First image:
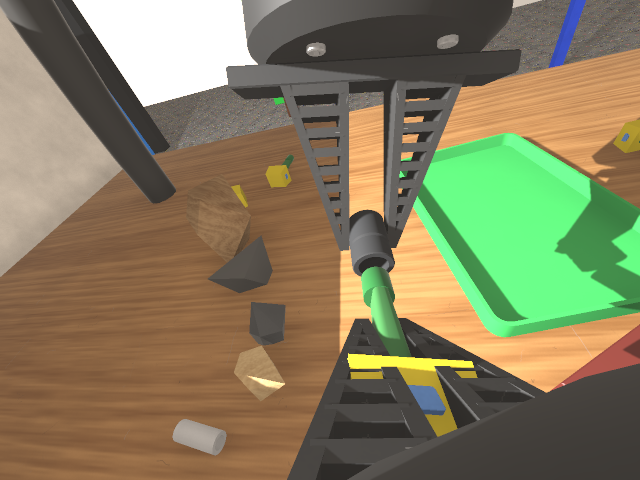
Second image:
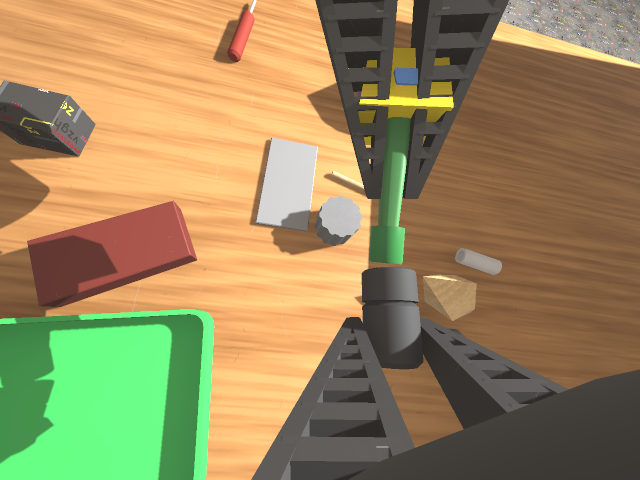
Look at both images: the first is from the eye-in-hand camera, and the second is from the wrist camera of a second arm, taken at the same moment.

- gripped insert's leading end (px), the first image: x=375, y=277
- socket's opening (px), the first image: x=373, y=266
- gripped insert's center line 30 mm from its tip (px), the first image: x=390, y=352
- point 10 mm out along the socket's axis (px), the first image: x=378, y=290
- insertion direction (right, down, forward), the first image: [-0.01, -0.71, 0.70]
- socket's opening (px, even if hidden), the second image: x=388, y=272
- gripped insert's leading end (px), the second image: x=385, y=262
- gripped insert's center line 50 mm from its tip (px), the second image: x=397, y=97
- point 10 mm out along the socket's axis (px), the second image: x=386, y=238
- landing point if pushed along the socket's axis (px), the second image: x=385, y=273
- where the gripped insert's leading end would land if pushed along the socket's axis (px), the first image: x=373, y=270
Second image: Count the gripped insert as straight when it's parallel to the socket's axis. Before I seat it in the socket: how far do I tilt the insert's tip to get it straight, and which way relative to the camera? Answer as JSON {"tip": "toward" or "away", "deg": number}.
{"tip": "toward", "deg": 14}
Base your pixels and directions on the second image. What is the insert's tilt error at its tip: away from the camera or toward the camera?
The tip is off by 14° away from the camera.
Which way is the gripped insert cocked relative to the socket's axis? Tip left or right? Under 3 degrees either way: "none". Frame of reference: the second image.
left
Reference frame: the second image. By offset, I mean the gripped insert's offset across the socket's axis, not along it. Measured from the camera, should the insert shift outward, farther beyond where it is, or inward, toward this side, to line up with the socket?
Inward
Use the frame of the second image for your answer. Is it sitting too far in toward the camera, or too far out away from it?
Too far out away from it
